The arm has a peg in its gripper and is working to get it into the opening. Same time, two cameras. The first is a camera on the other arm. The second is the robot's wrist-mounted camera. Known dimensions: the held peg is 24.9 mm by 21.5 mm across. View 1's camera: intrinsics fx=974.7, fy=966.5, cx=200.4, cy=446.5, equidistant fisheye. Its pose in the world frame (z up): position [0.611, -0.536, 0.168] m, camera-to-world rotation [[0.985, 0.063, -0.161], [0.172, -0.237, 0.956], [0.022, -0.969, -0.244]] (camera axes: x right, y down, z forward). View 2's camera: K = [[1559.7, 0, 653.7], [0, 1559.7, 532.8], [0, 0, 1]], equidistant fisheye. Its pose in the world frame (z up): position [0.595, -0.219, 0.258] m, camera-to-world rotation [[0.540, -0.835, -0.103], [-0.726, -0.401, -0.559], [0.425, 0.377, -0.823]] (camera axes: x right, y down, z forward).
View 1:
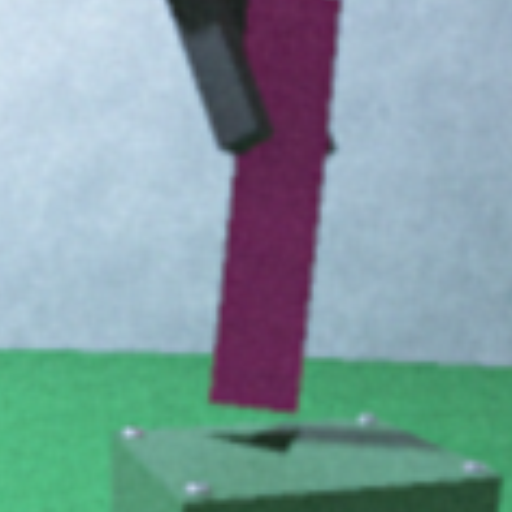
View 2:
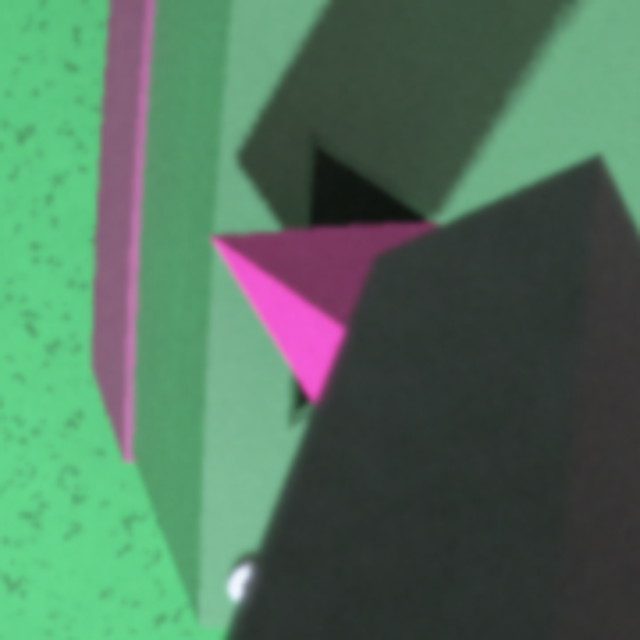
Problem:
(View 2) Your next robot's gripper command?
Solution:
Swing the peg's tail end 4° toward the bottom of the picture, pivoting on its tip. Twist it 34° clockwise, as seen from its tail end. Move the peg 7.1 mm to the right and 1.3 mm toward the bottom of the picture. Then slide it straight in.
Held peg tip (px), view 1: (254, 405)
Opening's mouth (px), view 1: (262, 438)
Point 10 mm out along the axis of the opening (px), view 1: (263, 403)
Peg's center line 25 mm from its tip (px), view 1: (264, 317)
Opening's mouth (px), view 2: (382, 283)
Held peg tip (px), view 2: (335, 299)
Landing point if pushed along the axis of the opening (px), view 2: (316, 280)
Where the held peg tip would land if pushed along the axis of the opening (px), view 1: (253, 433)
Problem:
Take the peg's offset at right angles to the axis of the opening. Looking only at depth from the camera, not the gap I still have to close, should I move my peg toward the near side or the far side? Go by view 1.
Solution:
Toward the near side.
